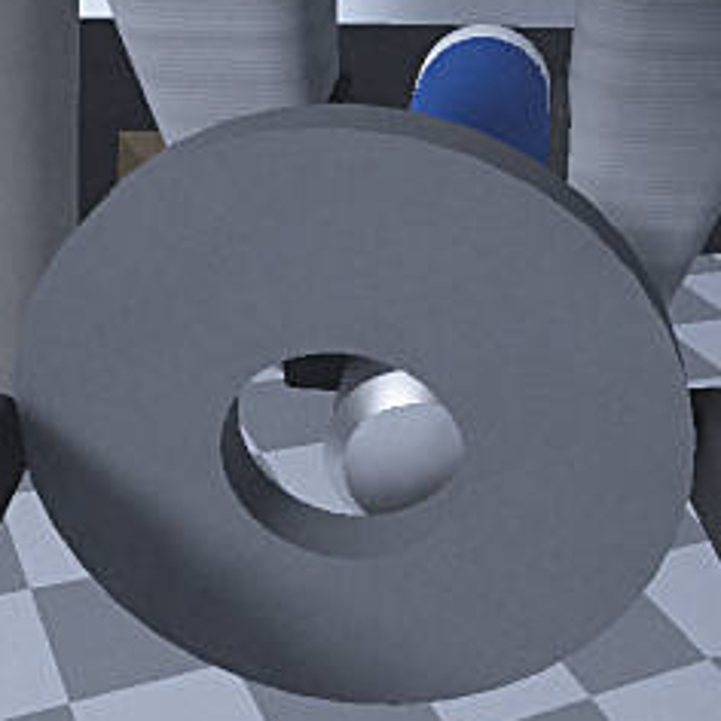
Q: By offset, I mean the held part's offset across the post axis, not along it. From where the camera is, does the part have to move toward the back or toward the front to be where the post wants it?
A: back
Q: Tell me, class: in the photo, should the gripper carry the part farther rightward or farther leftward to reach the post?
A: It should carry it farther rightward.
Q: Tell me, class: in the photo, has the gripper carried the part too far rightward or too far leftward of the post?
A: It has carried it too far leftward.
